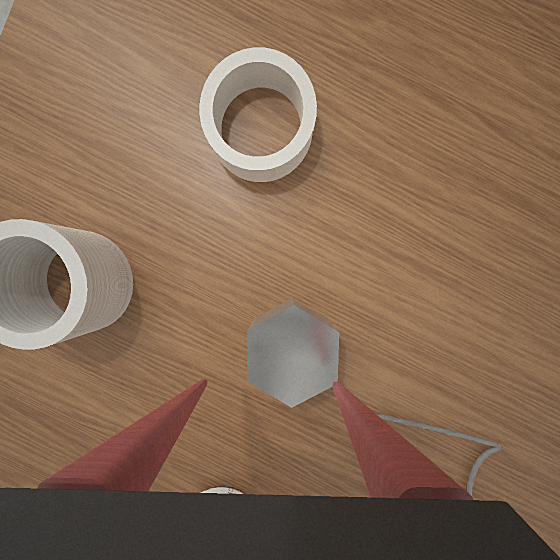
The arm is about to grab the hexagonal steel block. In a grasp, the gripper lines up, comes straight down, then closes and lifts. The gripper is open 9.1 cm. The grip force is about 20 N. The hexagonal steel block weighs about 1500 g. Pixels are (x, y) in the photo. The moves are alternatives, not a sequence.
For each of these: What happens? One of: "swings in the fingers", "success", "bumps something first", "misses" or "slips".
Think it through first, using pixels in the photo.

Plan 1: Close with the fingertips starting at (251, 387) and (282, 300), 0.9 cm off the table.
Way in: a finger hits the hexagonal steel block at (289, 307).
Answer: bumps something first

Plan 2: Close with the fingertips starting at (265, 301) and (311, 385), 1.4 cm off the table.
Way in: clear.
The fingers overlap it by 2.6 cm from their tips.
Width at the pads: 7.3 cm
Once gripped, the pads press on it head-on.
Weight: about 1500 g
Center of mass: (291, 347), 0.2 cm horizontally from the middle of where it's gripped
The pads can hold that.
Answer: success

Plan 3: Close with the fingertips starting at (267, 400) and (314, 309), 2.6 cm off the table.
Way in: clear.
The fingers overlap it by 1.3 cm from their tips.
Width at the pads: 7.3 cm
Once gripped, the pads press on it about 5° from head-on.
Weight: about 1500 g
Center of mass: (291, 347), 0.1 cm horizontally from the middle of where it's gripped
The pads can hold that.
Answer: success
